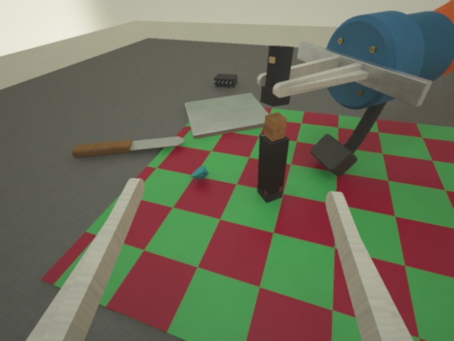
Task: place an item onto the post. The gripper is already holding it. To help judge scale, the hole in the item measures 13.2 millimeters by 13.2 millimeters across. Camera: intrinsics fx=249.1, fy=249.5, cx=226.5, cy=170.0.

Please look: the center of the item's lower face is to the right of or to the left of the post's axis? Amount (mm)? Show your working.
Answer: Bottom at (274, 103), post at (275, 116)
Gap along the axis ≈ 10.6 mm
Pushed straight on, it lands at (273, 115)
Its miss has a component of 2.3 px to the left
Scale that way ≈ 1.22 px/mm
Offset = 2.3 / 1.22 = 1.9 mm
Answer: Left, 1.9 mm
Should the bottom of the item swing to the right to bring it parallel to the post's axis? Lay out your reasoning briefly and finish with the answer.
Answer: Bottom at (274, 103)
30 mm back along its center line: (279, 63)
If it were straight, that would be at (277, 64)
The difference has a component of 1.8 px to the right
At about 1.37 px/mm, that's 1.8 / 1.37 = 1.3 mm
Its back end leans asin(1.3 / 30) = 2° that way, so its bottom points to the left
Answer: Yes
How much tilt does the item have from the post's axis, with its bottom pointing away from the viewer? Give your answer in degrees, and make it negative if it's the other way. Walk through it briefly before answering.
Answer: If it were straight, the item would be seen about 65° from end-on
It's seen about 76° from end-on
Its back end leans 76 - 65 = 11° away from the viewer, so its bottom points toward the viewer
Answer: -11
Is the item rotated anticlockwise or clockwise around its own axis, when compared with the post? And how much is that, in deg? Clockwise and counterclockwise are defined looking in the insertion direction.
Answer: Anticlockwise, 6 degrees
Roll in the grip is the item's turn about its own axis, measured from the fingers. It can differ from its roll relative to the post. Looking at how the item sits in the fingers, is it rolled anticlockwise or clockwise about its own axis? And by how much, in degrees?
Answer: Anticlockwise, 6 degrees
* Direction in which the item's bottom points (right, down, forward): [-0.03, 0.87, 0.49]
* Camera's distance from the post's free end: 21.5 cm
